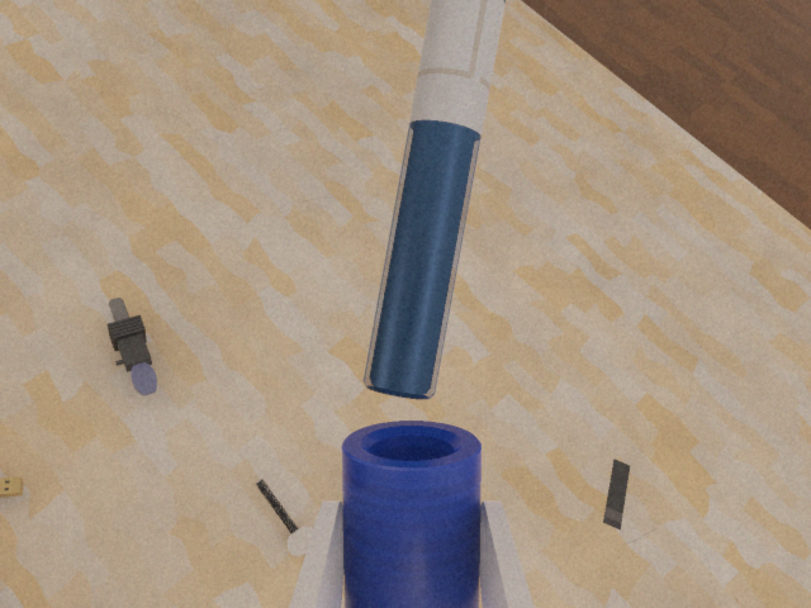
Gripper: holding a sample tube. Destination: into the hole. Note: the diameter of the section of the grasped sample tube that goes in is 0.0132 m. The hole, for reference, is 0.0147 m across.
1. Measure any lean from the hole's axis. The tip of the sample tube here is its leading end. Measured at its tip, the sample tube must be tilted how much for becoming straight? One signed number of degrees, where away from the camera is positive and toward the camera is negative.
+9°
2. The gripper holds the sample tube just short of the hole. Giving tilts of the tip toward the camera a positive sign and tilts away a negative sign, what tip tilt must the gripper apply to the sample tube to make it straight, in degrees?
-9°
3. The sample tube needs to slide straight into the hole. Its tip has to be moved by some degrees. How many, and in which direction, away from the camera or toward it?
9 degrees, away from the camera.
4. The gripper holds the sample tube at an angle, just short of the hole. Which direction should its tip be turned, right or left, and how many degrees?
Right, 10 degrees
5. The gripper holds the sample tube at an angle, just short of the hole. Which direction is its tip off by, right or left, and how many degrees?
Left, 10 degrees
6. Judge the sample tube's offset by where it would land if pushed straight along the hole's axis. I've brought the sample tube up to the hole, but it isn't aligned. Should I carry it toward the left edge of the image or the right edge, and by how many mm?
The right edge, 2 mm
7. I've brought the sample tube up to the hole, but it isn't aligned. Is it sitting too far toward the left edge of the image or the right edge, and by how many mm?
The left edge, 2 mm
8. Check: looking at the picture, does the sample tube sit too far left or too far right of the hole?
Too far left
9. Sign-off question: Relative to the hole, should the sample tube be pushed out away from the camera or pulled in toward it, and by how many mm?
In toward the camera, 7 mm
